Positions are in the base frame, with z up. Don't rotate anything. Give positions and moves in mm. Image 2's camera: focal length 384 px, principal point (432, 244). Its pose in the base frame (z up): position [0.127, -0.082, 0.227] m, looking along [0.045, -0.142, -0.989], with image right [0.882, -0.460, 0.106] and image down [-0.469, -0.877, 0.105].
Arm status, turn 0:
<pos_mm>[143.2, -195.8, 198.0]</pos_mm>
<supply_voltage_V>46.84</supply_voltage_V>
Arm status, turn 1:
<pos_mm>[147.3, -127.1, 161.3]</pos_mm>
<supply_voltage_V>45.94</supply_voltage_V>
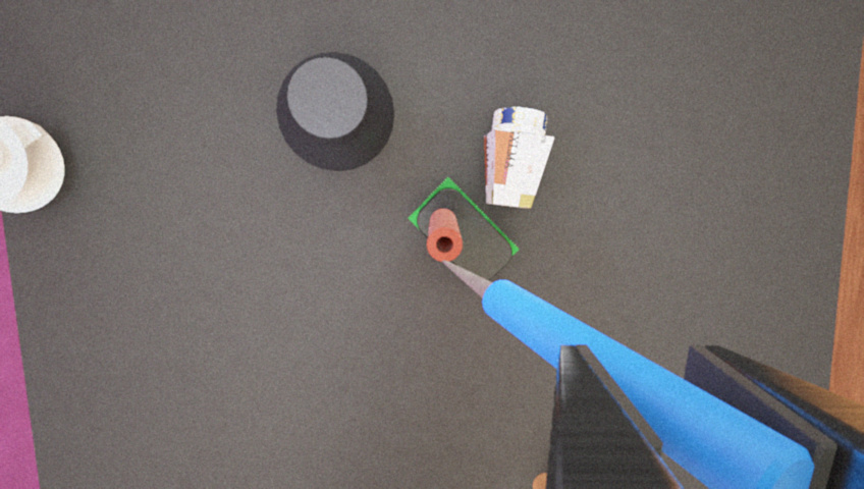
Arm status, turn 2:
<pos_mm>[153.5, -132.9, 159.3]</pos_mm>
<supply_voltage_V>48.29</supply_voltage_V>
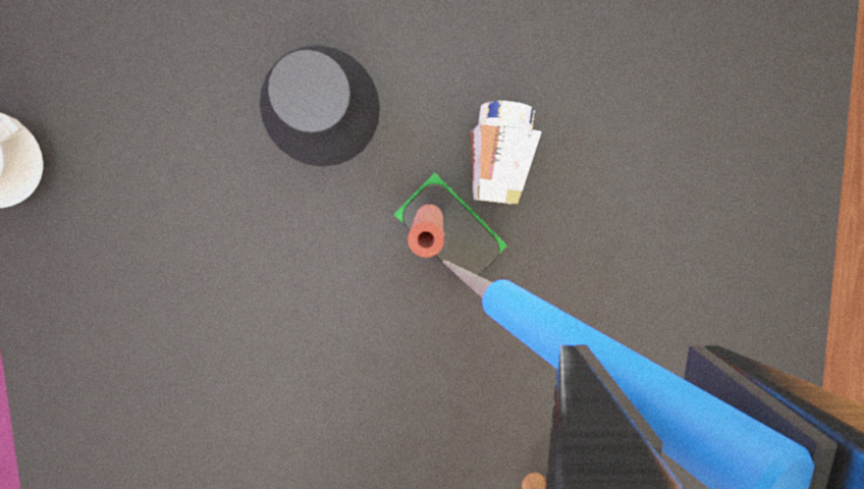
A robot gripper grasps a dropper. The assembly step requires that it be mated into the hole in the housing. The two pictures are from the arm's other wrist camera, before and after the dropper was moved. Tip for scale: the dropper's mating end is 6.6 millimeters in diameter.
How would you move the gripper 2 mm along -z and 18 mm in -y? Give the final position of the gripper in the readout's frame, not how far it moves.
[153.5, -150.9, 157.3]
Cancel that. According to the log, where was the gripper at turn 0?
[143.2, -195.8, 198.0]
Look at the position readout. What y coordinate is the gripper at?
-132.9
